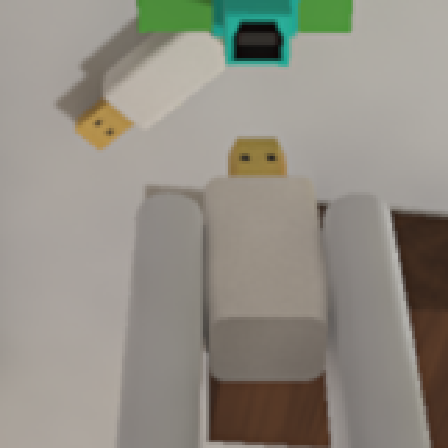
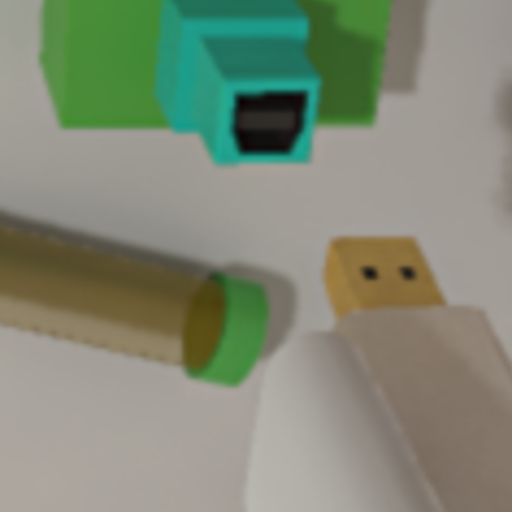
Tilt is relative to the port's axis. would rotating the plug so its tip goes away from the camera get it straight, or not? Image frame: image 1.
no
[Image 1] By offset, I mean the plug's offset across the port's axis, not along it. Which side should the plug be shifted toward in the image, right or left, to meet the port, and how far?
Right, 1.1 mm
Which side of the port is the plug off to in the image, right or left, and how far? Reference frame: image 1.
Left, 1.1 mm
